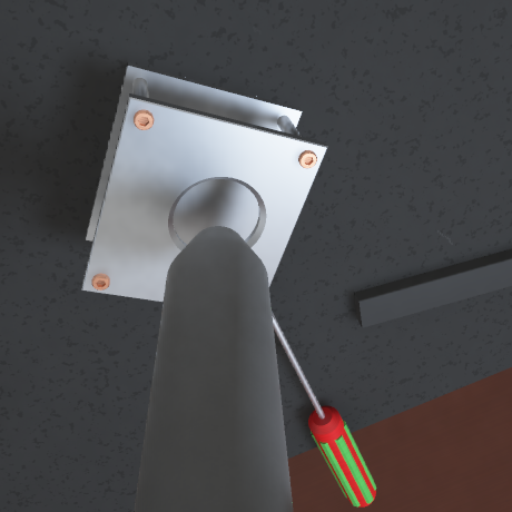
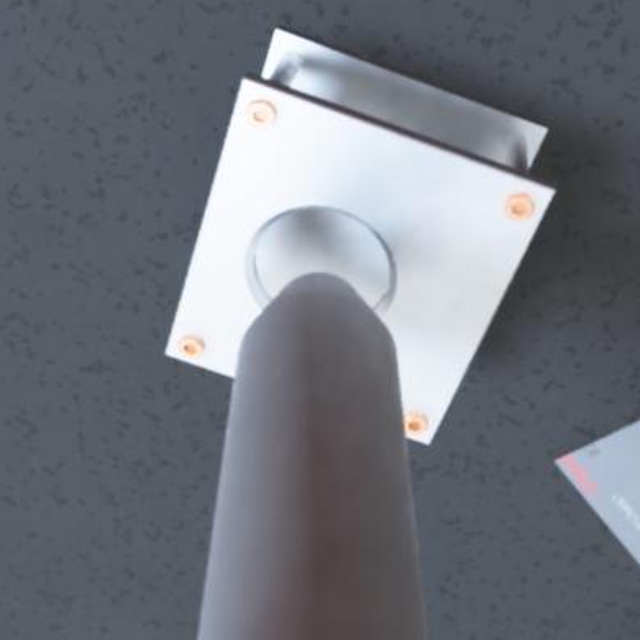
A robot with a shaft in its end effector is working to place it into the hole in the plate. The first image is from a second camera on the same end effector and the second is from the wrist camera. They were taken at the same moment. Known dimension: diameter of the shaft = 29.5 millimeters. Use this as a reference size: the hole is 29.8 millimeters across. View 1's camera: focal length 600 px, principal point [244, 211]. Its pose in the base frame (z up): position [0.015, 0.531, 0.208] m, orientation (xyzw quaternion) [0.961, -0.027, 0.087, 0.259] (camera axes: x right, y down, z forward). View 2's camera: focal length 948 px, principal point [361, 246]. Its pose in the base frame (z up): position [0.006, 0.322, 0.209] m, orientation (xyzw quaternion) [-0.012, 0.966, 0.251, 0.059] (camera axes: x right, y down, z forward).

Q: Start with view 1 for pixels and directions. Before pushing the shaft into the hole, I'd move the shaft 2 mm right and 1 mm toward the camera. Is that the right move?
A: Not yet. Tilt the shaft's rear end 8 deg right and 2 deg away from the camera, pivoting on its tip. Then make that move, and push it straight in.
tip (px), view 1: [218, 249]
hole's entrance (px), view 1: [217, 221]
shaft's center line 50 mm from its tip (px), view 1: [216, 362]
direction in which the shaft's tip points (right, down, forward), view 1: [-0.03, -0.49, 0.87]
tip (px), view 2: [318, 308]
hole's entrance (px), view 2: [319, 274]
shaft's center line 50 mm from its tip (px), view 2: [315, 488]
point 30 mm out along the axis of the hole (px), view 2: [294, 356]
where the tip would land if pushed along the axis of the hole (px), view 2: [329, 270]
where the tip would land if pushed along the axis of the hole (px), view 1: [211, 224]
